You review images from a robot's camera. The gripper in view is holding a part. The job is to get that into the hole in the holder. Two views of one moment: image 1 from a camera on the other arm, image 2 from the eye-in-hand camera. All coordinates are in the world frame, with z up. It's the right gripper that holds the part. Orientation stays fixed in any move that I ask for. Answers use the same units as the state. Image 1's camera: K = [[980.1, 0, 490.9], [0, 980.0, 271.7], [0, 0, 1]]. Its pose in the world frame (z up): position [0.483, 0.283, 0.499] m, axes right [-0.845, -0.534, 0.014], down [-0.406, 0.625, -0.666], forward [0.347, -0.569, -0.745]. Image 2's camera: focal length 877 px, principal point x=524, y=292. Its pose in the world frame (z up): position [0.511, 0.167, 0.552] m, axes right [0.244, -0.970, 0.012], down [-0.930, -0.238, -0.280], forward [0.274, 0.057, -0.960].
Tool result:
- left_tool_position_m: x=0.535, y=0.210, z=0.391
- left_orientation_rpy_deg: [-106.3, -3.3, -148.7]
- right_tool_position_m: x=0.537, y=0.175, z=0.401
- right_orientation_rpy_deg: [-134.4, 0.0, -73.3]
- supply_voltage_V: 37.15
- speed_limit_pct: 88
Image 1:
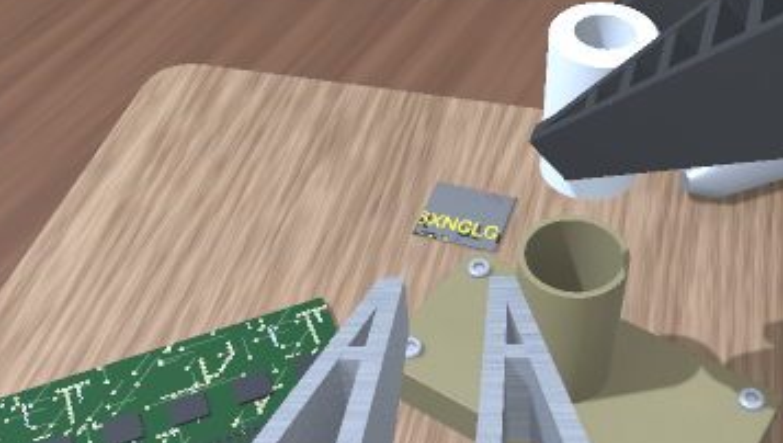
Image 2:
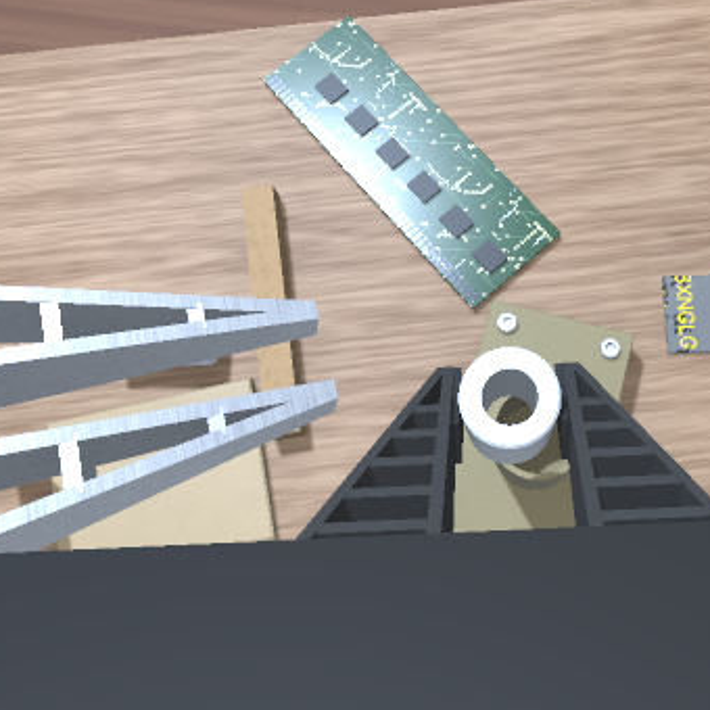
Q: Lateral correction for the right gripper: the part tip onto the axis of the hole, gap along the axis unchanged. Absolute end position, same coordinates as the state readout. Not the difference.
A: x=0.540, y=0.170, z=0.401
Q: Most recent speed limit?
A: 88%
